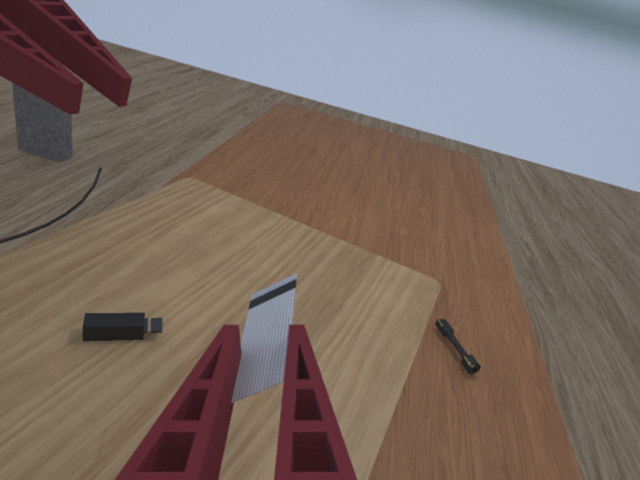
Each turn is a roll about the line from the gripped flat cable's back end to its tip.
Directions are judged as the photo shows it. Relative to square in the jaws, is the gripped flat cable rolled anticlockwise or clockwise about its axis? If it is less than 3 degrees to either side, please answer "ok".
anticlockwise

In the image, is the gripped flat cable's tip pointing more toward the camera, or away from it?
away
